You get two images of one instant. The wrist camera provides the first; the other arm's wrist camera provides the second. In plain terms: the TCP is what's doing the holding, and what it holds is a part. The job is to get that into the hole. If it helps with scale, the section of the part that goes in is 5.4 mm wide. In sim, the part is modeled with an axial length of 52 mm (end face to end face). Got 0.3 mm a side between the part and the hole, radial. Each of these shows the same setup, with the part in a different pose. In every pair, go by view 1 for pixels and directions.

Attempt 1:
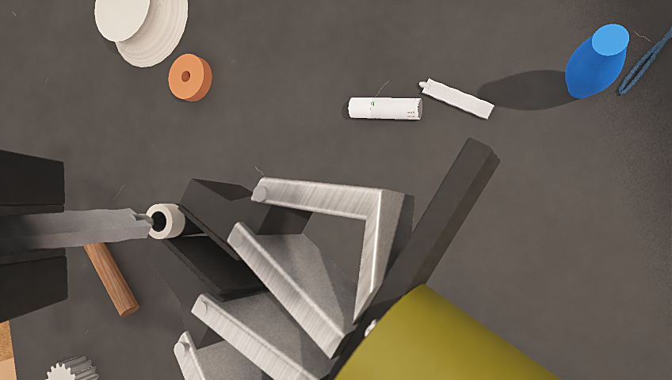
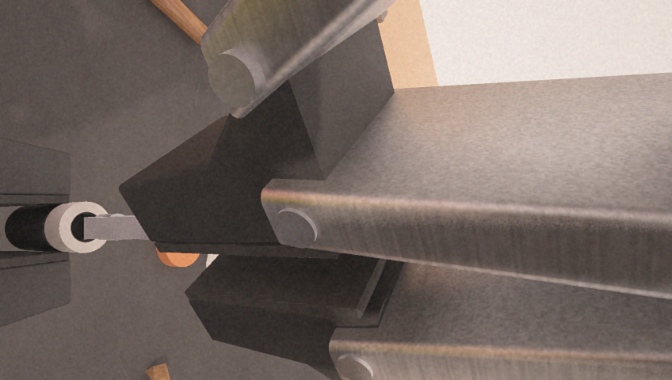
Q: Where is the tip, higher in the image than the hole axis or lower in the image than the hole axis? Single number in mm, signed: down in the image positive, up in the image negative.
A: 0.0

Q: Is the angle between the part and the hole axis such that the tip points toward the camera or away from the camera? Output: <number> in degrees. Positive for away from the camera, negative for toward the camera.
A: 0

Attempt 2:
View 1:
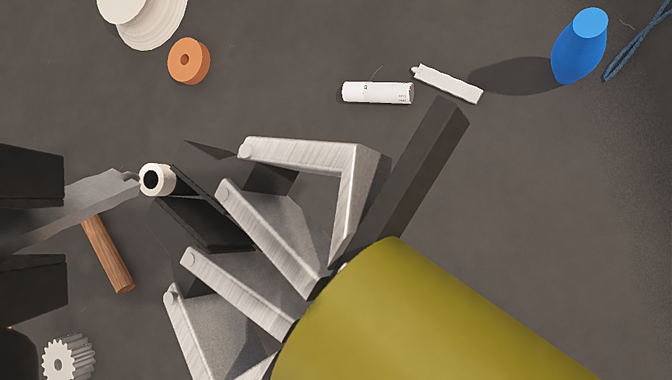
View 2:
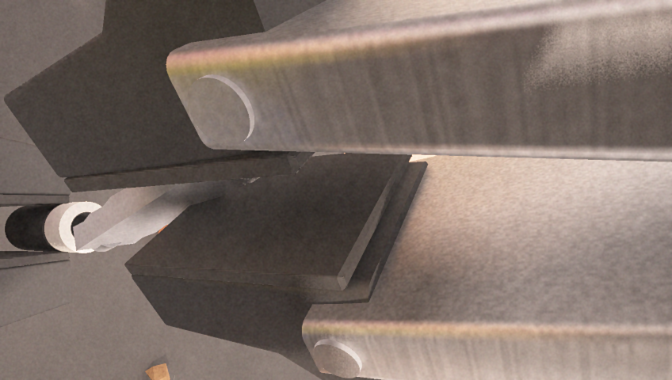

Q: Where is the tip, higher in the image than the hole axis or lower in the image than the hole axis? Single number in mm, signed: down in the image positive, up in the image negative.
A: -0.4

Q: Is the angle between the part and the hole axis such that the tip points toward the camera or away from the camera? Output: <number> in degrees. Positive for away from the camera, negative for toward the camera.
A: 7

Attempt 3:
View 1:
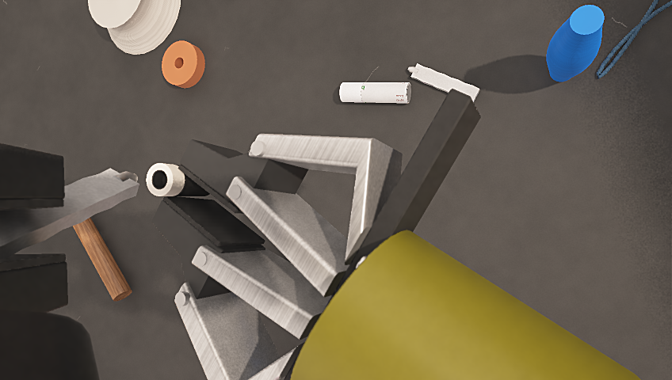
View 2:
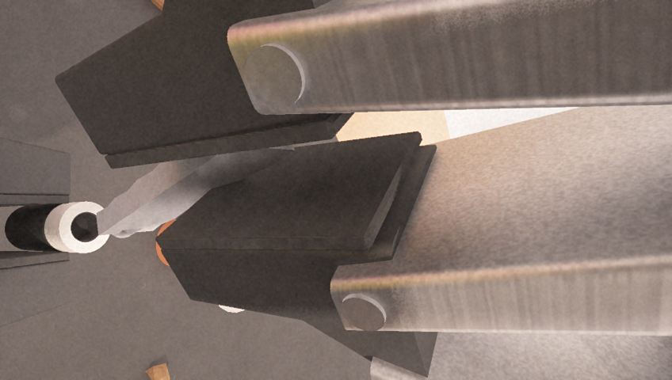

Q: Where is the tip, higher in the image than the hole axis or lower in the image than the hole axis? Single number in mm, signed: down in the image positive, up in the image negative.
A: -0.2

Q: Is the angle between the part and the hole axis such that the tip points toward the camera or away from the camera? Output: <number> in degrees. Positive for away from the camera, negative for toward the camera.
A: 7

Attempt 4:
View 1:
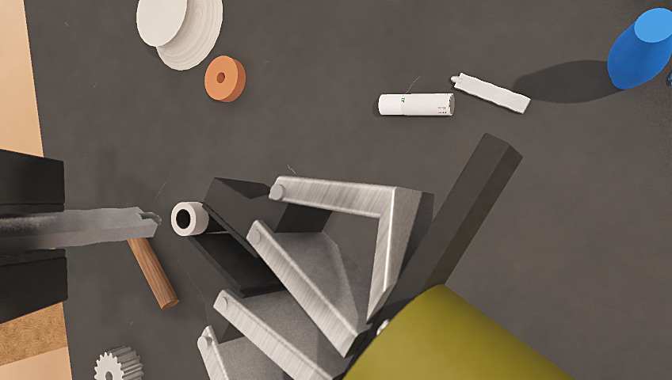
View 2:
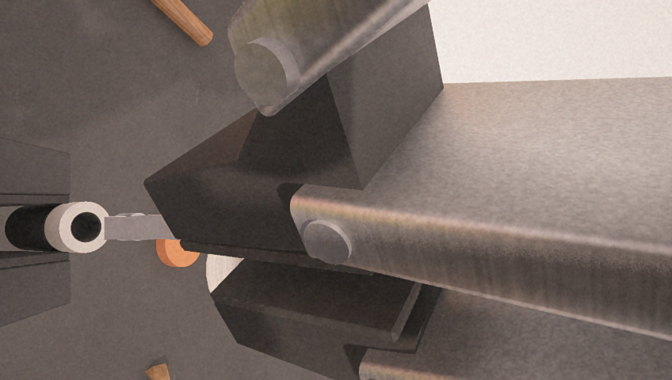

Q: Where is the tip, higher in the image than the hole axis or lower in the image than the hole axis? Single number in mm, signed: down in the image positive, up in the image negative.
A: 0.0

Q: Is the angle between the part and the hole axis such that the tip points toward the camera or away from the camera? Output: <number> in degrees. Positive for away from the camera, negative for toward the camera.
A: 0
